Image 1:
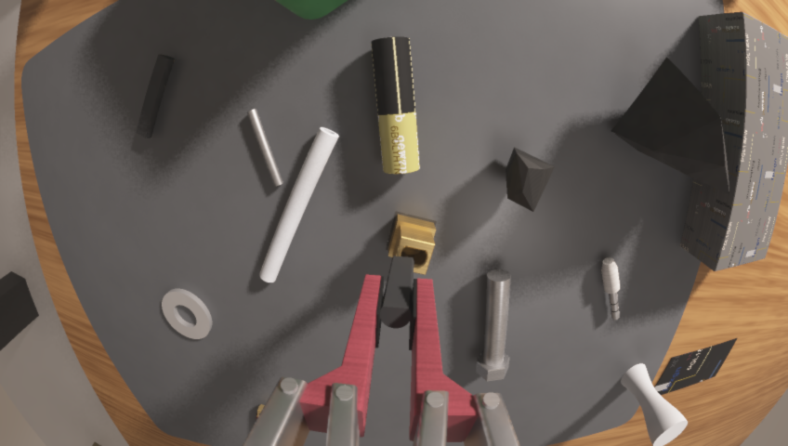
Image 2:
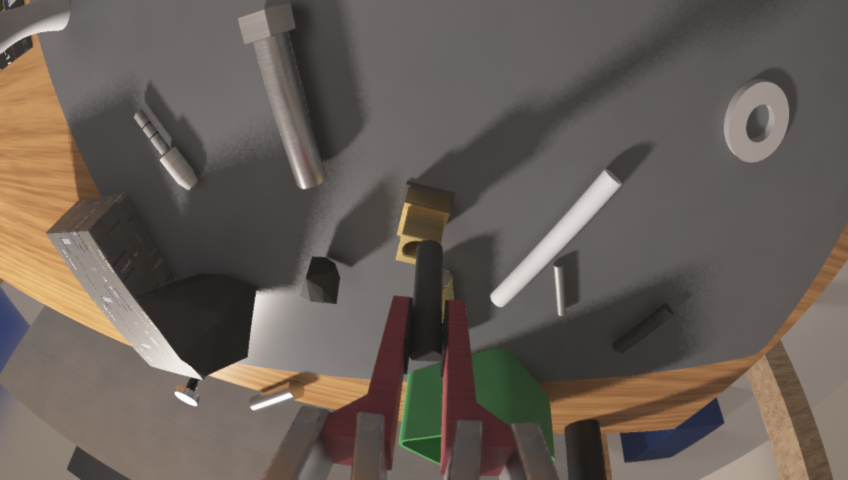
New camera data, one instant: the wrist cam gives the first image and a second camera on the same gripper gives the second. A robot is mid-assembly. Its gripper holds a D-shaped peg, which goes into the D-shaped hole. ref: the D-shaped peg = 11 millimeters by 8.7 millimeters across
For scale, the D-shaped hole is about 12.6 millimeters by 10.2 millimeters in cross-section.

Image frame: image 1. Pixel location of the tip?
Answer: [402, 262]
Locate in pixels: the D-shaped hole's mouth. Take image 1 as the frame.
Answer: [413, 256]
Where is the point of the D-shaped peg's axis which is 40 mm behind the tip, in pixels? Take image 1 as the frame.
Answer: [397, 302]
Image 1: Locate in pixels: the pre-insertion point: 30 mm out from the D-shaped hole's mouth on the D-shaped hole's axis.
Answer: [417, 285]
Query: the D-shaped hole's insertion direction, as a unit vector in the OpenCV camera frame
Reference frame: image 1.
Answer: [0.00, -0.30, 0.95]
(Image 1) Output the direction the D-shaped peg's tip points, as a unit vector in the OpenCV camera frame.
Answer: [0.07, -0.26, 0.96]
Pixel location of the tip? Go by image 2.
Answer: [429, 249]
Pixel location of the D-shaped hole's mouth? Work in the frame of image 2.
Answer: [417, 252]
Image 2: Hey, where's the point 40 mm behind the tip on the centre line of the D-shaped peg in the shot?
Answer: [426, 332]
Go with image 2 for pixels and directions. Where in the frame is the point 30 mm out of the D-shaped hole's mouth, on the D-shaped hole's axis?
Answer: [407, 309]
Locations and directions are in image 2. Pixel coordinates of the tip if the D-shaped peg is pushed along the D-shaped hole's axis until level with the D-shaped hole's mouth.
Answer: [429, 248]
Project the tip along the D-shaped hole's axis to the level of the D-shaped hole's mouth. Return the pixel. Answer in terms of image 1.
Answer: [402, 262]
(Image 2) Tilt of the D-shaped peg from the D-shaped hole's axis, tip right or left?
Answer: Left
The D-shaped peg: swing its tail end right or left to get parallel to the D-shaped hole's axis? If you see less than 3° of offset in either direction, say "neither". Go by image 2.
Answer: Left
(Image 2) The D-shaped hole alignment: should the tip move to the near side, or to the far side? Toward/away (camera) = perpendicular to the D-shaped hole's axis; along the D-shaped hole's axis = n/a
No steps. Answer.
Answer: Far side
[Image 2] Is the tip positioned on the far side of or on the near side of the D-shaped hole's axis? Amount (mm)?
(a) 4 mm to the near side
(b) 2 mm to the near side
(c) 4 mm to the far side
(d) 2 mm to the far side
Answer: a
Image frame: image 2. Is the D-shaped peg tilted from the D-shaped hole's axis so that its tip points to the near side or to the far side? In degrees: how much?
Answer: Near side, 1.9°
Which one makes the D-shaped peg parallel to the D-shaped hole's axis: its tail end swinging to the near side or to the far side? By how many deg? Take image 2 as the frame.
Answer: Near side, 1.9°
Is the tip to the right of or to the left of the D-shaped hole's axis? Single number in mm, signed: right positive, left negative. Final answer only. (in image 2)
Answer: 5
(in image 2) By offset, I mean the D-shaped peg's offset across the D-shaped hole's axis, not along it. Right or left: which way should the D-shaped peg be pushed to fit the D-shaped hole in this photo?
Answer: It should be pushed to the left.
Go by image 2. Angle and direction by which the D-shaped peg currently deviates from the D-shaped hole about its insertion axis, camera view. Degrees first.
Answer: 10.9° counterclockwise
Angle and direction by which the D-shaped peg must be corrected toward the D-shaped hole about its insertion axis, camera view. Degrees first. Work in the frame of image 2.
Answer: 10.9° clockwise
